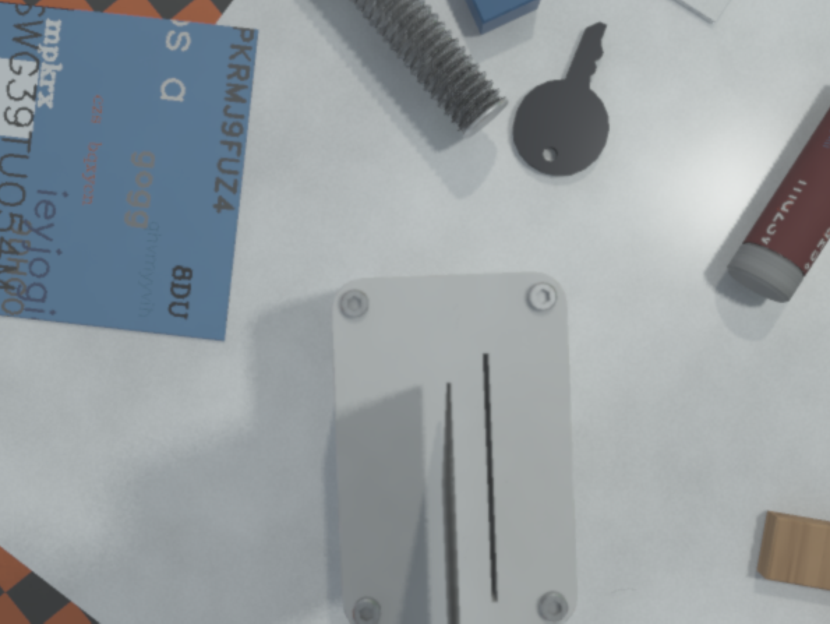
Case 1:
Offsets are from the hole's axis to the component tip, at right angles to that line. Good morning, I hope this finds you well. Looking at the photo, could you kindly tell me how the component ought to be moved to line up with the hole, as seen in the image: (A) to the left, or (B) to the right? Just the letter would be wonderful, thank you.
B
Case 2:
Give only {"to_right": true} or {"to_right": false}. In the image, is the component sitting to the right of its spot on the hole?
{"to_right": false}
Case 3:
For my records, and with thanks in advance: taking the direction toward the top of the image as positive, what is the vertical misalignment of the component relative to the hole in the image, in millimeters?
-4.7 mm
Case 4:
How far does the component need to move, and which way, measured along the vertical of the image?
4.7 mm toward the top
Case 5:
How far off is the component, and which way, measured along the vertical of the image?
4.7 mm toward the bottom
